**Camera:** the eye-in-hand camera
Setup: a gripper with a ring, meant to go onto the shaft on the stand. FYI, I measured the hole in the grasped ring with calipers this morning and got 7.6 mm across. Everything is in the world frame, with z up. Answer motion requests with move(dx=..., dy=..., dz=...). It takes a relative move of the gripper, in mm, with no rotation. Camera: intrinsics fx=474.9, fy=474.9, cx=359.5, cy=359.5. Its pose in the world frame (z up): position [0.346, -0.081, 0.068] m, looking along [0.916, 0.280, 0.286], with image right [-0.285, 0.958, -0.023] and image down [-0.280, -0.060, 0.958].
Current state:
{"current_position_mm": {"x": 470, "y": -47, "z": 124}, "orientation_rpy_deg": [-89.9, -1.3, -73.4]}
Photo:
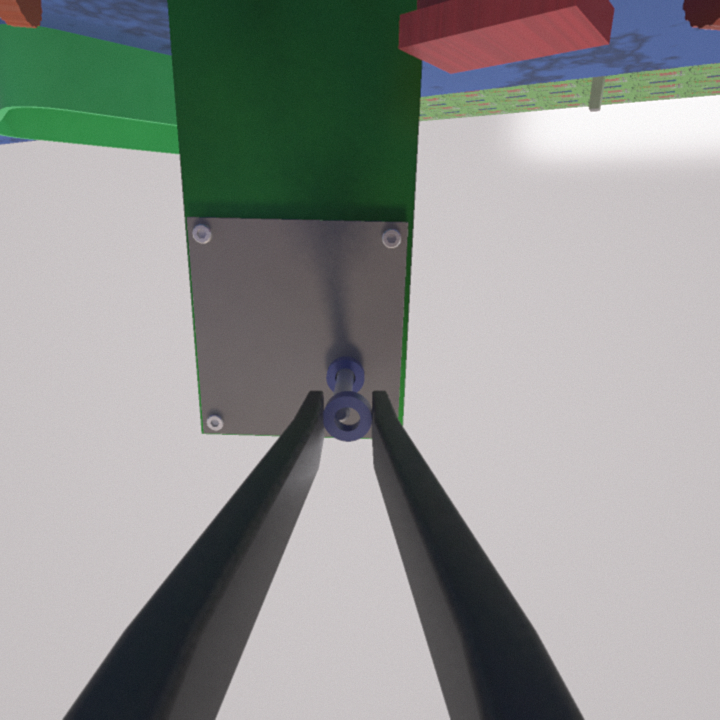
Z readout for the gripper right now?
124 mm

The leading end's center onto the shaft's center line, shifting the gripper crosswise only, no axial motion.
move(dx=1, dy=-3, dz=1)
